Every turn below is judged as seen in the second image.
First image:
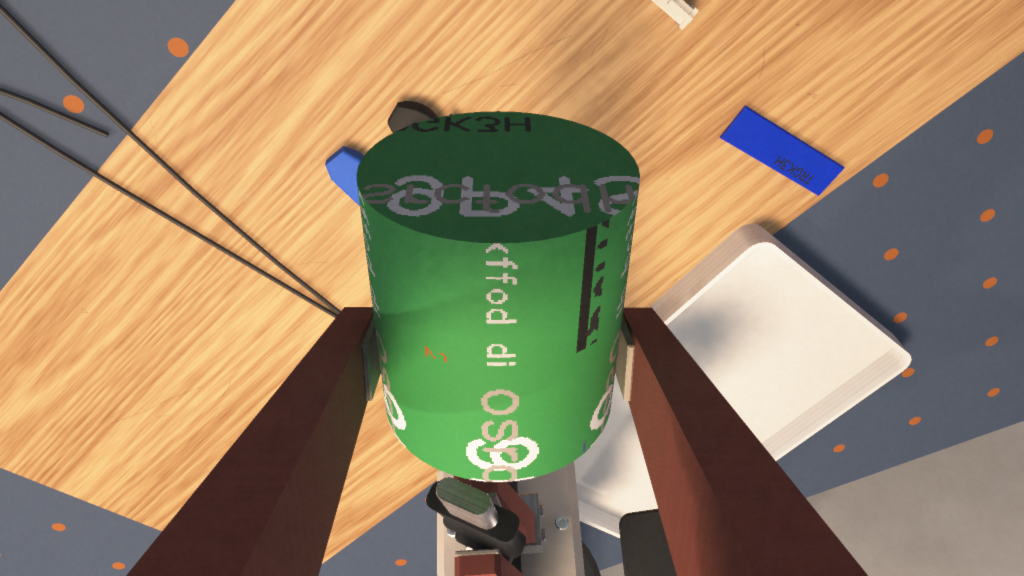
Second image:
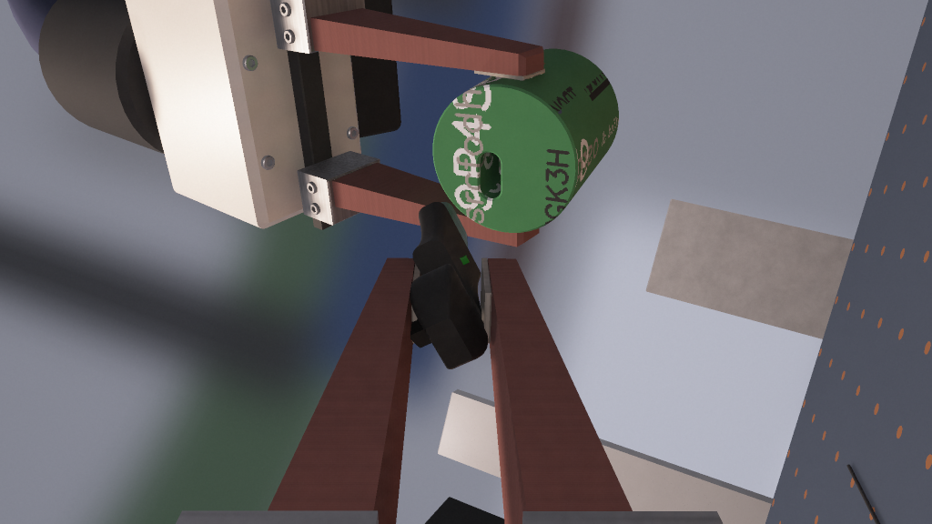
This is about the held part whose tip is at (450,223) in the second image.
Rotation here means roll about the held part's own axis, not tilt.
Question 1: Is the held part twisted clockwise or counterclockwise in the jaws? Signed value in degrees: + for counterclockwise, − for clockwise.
27

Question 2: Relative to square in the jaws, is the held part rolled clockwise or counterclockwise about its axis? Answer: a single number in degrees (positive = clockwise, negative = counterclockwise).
-27
